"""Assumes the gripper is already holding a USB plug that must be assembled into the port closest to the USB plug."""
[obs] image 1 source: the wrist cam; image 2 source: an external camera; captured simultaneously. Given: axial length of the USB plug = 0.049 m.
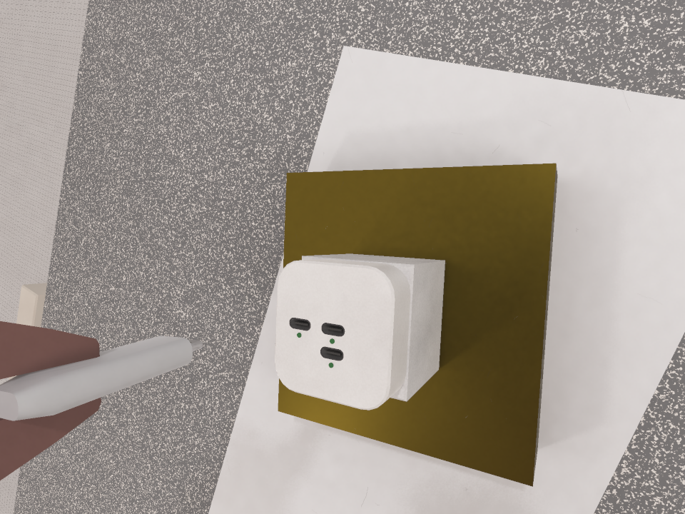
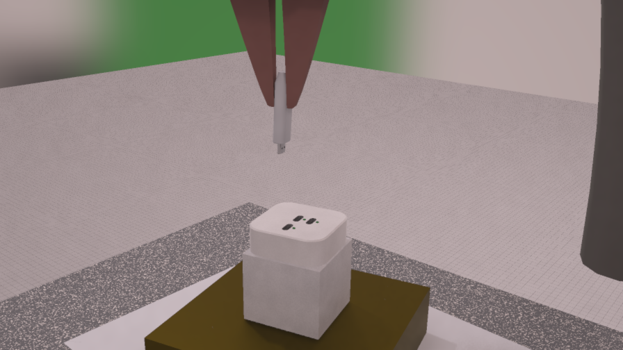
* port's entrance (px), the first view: (299, 324)
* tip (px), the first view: (192, 343)
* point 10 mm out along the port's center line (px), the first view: (285, 328)
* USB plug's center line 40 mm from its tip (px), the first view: (51, 389)
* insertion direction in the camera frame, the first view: [0.47, -0.03, 0.88]
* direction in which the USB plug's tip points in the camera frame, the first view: [0.41, -0.05, 0.91]
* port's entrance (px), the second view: (287, 227)
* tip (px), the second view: (281, 152)
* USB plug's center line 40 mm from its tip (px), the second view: (284, 86)
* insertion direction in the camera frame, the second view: [-0.02, 0.94, 0.34]
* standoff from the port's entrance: 50 mm
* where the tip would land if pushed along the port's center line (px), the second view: (281, 229)
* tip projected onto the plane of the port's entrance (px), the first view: (291, 317)
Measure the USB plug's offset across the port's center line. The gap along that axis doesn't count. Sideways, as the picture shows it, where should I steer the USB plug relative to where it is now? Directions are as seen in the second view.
Further right
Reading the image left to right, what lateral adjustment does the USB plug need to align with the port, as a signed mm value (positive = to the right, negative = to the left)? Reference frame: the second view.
+4 mm
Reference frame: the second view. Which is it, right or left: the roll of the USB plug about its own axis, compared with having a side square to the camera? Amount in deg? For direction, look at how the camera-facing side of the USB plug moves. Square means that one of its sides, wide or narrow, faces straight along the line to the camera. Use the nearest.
Unclear from this view: probably between 50° left and 16° left. I'd look again from closer, or from another side.
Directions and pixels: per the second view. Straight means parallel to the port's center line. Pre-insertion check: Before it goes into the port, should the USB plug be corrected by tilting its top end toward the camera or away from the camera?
Its top end should be tilted 3° toward the camera.
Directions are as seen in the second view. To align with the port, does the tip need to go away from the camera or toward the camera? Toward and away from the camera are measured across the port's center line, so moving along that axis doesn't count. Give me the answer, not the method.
away
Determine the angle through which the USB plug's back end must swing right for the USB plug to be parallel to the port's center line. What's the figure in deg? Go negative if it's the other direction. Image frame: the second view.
-3
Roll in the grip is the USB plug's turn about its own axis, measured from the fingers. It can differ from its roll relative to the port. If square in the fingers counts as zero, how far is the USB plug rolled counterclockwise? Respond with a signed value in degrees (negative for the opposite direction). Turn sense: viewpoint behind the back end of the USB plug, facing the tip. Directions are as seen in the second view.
0
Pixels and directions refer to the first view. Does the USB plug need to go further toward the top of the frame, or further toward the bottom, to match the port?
Further toward the bottom
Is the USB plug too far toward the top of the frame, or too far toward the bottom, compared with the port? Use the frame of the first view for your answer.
Too far toward the top
